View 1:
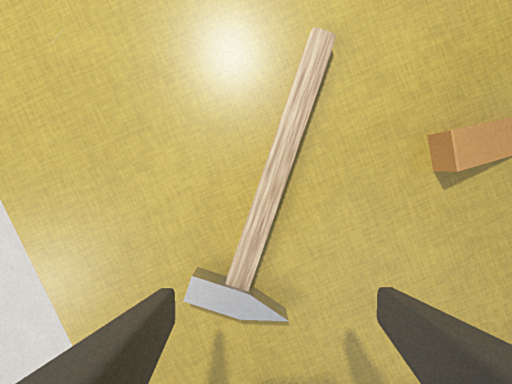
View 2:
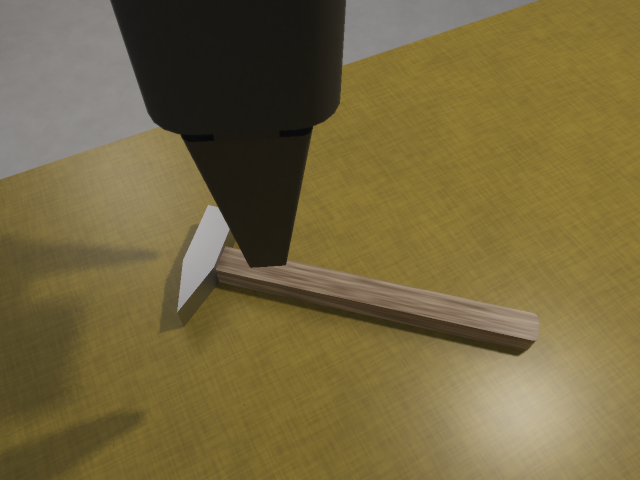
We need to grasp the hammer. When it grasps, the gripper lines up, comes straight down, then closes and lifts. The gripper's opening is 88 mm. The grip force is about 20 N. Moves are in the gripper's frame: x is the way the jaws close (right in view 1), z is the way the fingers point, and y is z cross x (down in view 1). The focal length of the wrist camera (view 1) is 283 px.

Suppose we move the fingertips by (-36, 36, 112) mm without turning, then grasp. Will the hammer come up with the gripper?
Yes

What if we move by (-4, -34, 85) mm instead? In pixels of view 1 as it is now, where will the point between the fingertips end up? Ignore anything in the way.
(261, 204)

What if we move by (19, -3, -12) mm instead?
(327, 310)

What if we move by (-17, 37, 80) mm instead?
(244, 302)

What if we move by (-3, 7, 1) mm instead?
(269, 320)

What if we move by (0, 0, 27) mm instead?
(272, 280)

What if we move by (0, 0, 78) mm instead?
(267, 252)

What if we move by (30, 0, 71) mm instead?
(311, 255)

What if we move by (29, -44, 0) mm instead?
(343, 205)
